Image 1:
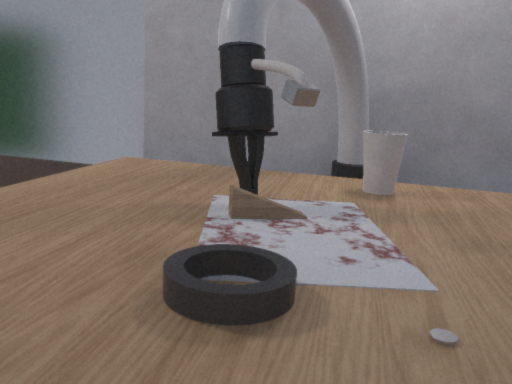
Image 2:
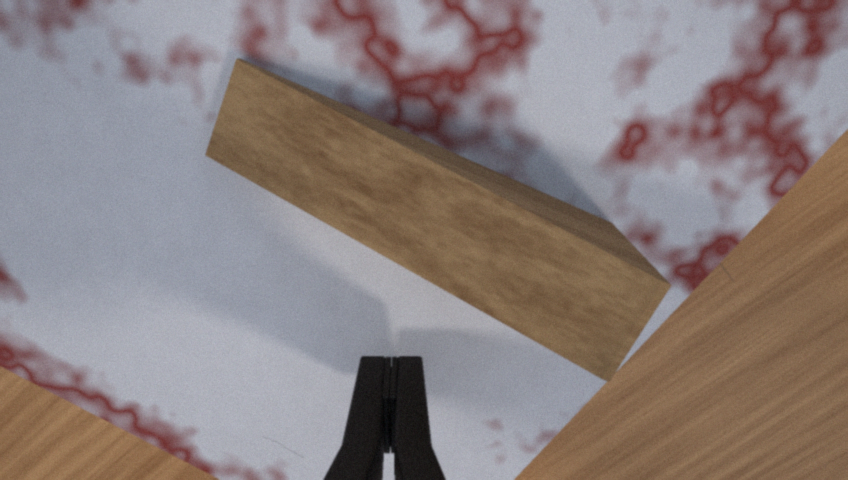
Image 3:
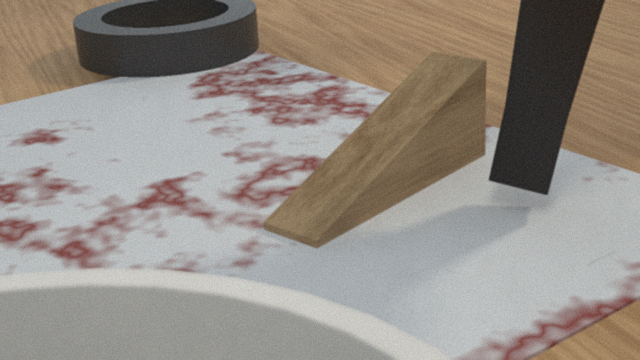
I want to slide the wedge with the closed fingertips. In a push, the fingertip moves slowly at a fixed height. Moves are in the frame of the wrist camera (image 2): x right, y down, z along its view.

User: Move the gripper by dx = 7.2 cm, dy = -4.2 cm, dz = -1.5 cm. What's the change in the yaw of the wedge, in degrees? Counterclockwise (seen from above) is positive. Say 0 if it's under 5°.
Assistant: 35
